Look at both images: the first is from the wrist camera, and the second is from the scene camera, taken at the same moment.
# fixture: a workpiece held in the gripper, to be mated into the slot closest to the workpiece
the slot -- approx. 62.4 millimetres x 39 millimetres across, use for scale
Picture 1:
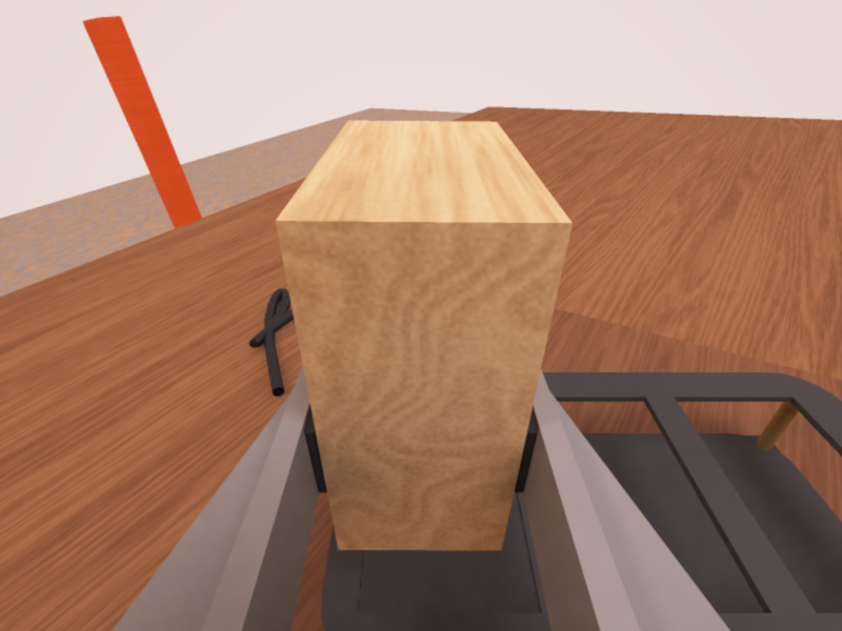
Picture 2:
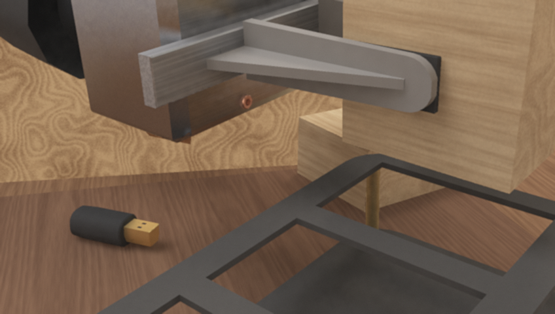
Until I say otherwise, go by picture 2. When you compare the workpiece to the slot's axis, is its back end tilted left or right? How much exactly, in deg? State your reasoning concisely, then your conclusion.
Leading end at (444, 146)
30 mm back along its center line: (452, 52)
If it were straight, that would be at (451, 51)
The difference has a component of 0.9 px right
At about 3.61 px/mm, that's 0.9 / 3.61 = 0.2 mm
Its back end leans asin(0.2 / 30) = 0° that way
Final answer: 0°
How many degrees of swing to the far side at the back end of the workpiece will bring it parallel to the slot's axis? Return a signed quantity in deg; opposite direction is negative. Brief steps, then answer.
If it were straight, the workpiece would be seen about 65° from end-on
It's seen about 65° from end-on
Its back end leans 65 - 65 = 0°
Final answer: 0
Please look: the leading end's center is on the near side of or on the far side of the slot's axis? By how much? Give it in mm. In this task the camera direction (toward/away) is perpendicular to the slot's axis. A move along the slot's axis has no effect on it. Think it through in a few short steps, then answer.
Picture 2: leading end at (444, 146), slot at (433, 210)
Picture 1: leading end at (420, 436), slot at (443, 481)
Let g be the gap along the axis, d the offset away from picture 2's camera, and s the offset to the right in picture 2
s ≈ 2.1 mm
In picture 2 it looks 19.6 mm out along the axis: 0.87 g + 0.5 d = 19.6
In picture 1 it looks -6.1 mm across the axis (right is positive): -0.85 d - 0.53 s = -6.1
Solving: g = 19.2 mm, d = 5.9 mm
Final answer: Far side, 5.9 mm
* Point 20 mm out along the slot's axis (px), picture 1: (445, 432)
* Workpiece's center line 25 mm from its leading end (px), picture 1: (420, 357)
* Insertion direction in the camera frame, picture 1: [0.00, 0.82, 0.57]
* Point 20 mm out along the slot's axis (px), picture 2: (437, 152)
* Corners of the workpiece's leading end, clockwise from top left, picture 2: (342, 141), (395, 110), (553, 152), (509, 194)
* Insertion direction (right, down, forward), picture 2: [0.04, 0.90, 0.43]
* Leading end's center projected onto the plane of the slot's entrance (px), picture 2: (440, 201)
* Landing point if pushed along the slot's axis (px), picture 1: (420, 484)
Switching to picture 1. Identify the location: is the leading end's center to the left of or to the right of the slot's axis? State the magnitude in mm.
Left, 6.1 mm
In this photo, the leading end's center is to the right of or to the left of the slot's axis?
Left
